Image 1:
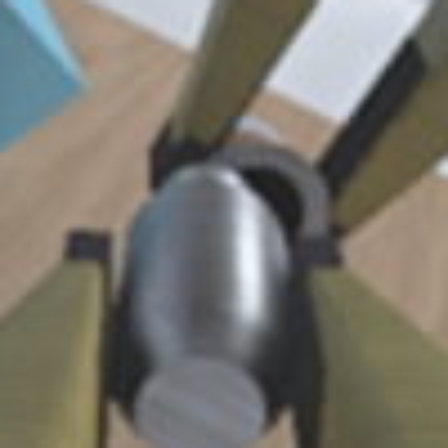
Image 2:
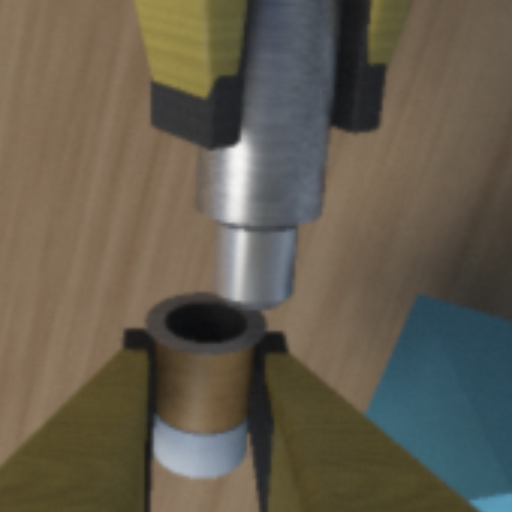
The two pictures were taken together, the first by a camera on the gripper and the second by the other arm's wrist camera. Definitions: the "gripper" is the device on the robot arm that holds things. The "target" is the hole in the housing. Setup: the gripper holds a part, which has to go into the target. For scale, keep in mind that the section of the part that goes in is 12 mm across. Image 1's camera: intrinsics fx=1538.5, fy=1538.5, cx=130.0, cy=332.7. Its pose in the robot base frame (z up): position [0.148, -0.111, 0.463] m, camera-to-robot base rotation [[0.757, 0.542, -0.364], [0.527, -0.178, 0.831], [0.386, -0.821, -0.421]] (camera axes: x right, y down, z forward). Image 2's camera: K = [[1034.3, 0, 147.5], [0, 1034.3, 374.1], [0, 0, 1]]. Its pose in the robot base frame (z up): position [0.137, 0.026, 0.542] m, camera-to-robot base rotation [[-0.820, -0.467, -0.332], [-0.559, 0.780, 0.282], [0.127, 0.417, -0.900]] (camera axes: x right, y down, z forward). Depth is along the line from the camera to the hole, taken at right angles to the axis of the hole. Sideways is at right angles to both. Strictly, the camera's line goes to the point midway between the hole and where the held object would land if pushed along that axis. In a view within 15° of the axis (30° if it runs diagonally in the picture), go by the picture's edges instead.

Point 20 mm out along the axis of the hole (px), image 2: (212, 197)
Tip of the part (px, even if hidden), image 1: (203, 206)
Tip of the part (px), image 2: (251, 301)
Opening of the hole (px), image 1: (256, 214)
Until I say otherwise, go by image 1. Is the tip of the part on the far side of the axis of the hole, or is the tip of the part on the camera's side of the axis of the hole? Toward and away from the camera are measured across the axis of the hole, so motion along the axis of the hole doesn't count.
Camera's side
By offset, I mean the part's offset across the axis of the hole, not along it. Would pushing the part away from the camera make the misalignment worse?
No
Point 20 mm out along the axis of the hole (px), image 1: (279, 260)
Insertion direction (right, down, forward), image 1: [-0.05, -0.33, 0.94]
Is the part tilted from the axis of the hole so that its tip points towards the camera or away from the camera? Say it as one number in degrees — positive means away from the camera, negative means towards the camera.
-5.1
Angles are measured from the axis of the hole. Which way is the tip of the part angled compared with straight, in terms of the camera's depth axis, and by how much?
Toward the camera, 5.1°
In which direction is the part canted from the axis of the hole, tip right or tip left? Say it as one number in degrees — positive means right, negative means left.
8.7
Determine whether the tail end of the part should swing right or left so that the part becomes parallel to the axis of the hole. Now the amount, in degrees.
8.7 degrees right
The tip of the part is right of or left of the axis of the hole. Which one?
Left
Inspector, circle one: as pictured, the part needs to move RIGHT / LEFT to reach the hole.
Right
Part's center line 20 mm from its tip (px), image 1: (202, 277)
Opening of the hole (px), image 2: (206, 322)
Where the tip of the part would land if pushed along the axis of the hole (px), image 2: (250, 316)
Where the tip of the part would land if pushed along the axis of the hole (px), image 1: (201, 201)
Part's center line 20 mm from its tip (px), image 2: (261, 167)
